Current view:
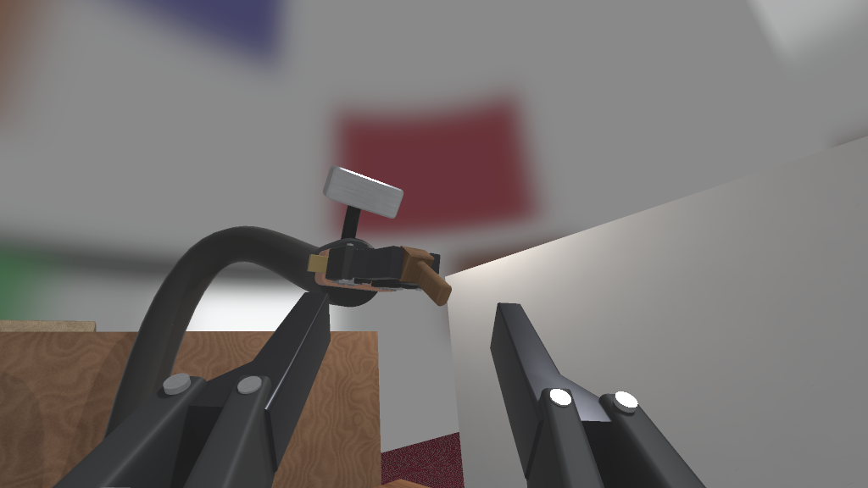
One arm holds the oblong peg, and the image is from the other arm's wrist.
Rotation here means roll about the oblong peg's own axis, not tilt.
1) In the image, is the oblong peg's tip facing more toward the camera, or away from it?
toward
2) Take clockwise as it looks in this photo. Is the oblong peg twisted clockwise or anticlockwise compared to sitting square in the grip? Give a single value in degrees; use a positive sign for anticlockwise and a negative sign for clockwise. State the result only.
-1
